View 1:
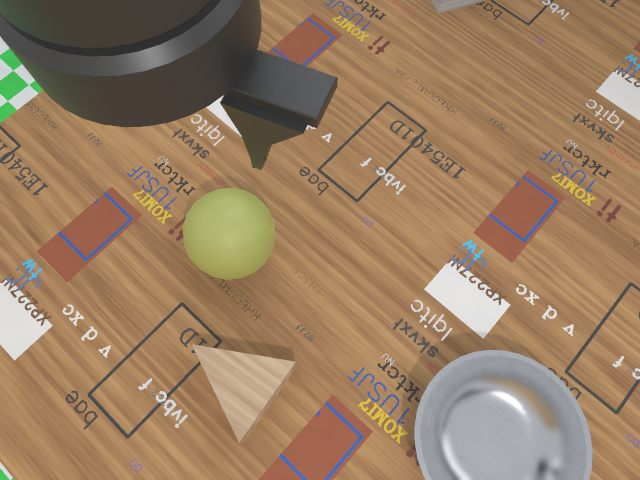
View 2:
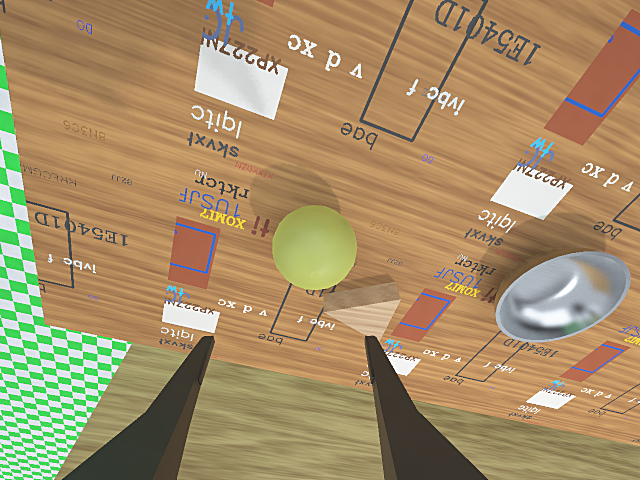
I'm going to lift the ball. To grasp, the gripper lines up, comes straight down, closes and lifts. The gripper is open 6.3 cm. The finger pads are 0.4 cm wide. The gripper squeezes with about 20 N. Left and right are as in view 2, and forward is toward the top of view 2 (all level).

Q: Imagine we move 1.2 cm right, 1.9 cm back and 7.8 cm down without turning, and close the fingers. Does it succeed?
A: Yes.
